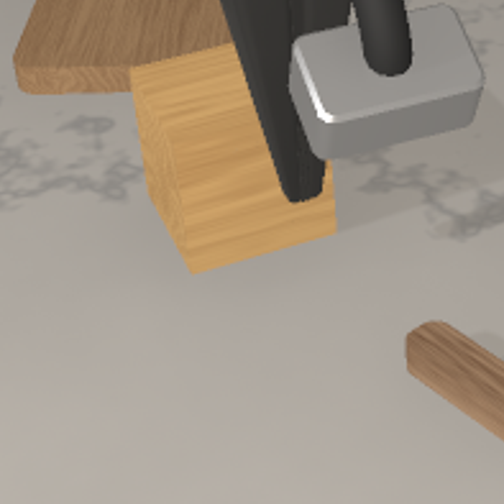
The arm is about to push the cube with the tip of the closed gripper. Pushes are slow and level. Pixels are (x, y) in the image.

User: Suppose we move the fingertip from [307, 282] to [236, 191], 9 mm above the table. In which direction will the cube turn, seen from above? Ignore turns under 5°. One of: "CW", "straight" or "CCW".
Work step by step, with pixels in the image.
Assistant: In the image, it goes mostly up.
The center of mass is at [232, 151]. Projected to the push's height, it's at [237, 194].
The push's line passes through the center of mass.
Pushing up, through the center of mass, slides it with almost no turn.
Answer: straight
